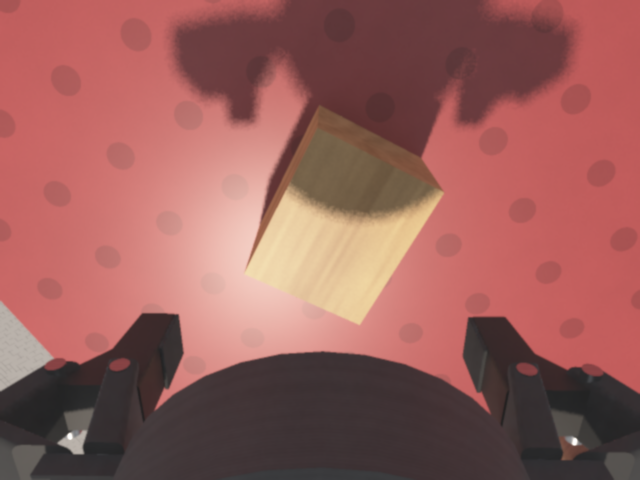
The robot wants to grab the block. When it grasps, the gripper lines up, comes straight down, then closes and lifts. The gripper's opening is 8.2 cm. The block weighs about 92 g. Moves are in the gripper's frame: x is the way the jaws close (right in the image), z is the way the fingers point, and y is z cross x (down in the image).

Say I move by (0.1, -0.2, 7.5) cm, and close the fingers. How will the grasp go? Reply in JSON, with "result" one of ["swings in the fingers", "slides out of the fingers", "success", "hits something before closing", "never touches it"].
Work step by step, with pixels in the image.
Open fingertips: (230, 227) and (424, 229)
Their height above the table: 2.3 cm
Way in: clear.
The fingers overlap it by 2.5 cm from their tips.
Width at the pads: 6.2 cm
Once gripped, the pads press on it about 20° from head-on.
Weight: about 92 g
Center of mass: (338, 212), 0.9 cm horizontally from the middle of where it's gripped
The pads can hold that.
Answer: {"result": "success"}
